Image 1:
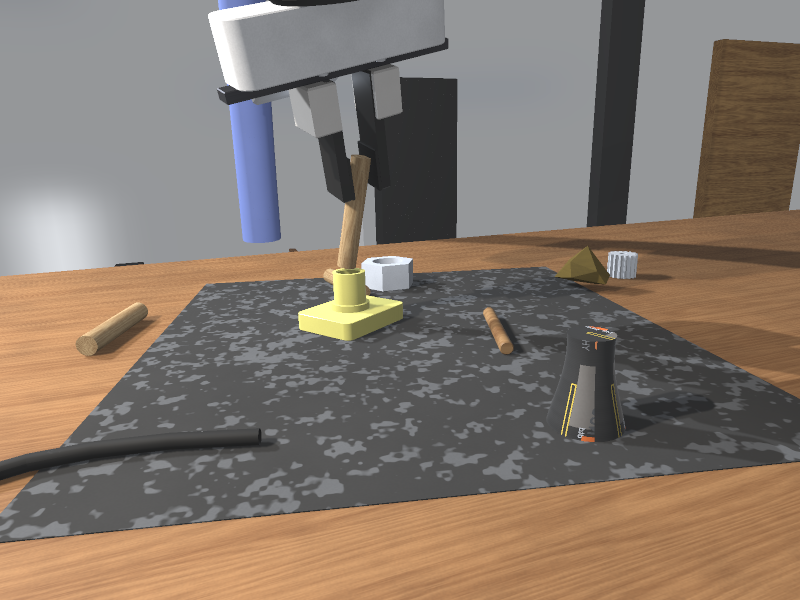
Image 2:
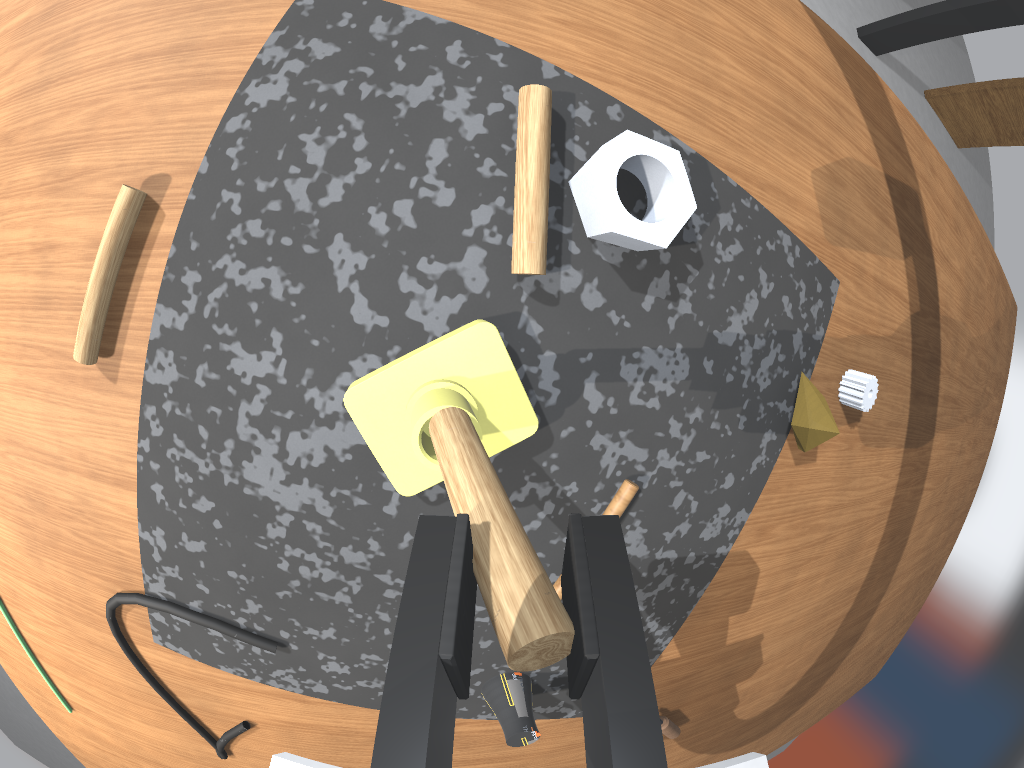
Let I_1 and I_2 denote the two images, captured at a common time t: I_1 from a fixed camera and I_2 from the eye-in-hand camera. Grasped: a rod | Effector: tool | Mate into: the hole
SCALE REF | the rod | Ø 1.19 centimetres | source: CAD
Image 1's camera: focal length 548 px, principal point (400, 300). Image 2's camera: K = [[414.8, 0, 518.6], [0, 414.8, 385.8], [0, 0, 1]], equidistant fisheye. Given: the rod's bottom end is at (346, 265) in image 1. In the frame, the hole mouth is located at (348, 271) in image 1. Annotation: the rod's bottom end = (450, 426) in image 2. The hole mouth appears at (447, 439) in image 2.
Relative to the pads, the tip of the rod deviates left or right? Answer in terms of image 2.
Left
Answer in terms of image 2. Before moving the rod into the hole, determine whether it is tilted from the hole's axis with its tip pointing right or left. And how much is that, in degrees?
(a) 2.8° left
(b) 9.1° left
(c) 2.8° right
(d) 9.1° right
a
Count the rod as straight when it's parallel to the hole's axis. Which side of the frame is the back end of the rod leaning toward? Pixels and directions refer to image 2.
Right
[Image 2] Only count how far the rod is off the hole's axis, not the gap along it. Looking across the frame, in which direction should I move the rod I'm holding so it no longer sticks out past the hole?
To the left.
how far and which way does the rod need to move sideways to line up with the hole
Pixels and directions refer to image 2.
1.7 mm left
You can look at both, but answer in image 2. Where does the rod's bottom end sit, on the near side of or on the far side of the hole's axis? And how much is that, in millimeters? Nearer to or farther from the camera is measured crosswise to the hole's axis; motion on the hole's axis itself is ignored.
Near side, 4.7 mm
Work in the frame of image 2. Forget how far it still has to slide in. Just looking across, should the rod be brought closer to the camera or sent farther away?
farther away
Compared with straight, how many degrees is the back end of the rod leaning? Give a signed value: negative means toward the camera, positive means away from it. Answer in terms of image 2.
+13.0°
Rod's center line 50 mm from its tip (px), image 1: (356, 188)
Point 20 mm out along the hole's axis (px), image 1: (347, 239)
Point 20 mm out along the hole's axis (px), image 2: (454, 469)
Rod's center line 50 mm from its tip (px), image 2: (505, 565)
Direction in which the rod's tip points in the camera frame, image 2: [-0.33, -0.43, 0.84]
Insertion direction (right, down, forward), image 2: [-0.25, -0.24, 0.94]
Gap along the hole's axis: 2.6 mm
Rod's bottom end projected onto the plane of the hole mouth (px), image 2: (449, 423)
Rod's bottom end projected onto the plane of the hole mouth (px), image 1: (346, 269)
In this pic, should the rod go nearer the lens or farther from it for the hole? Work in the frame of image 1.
Nearer
